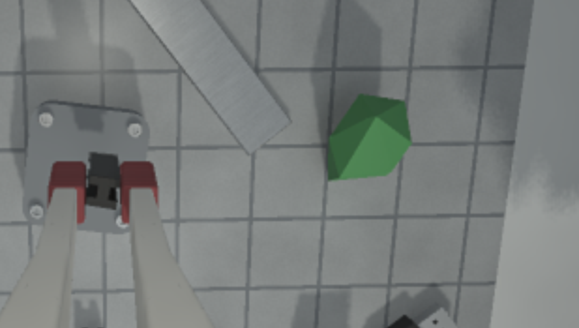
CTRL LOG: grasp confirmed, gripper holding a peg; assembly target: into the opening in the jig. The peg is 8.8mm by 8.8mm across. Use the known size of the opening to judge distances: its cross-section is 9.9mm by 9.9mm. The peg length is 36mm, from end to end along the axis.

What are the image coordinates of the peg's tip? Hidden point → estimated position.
[102, 167]

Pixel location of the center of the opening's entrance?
[101, 166]

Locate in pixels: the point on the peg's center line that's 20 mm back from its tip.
[102, 180]

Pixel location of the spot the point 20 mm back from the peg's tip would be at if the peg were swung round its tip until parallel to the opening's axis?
[104, 180]

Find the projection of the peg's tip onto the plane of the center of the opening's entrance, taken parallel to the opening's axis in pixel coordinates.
[102, 161]

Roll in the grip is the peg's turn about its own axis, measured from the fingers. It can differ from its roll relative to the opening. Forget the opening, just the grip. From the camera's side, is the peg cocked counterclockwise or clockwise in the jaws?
clockwise

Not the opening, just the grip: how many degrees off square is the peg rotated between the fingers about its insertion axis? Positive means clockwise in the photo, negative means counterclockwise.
9.6°

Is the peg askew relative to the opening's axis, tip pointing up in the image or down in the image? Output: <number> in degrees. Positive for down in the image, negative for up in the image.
0.0

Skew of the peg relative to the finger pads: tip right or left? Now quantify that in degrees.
0.2° left

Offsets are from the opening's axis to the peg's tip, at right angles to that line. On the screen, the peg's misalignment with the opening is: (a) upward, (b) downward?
(a) upward

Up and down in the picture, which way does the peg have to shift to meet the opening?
Down
